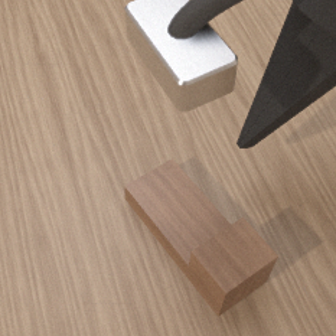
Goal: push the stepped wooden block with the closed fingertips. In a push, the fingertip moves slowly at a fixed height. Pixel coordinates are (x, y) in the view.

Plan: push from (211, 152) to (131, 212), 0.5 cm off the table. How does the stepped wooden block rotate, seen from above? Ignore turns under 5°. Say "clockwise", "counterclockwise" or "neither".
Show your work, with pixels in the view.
In the view, it goes mostly left.
The center of mass is at (203, 239). Projected to the push's height, it's at (202, 245).
The push's line passes above the center of mass.
Pushing left, above the center of mass, turns it counterclockwise.
Answer: counterclockwise
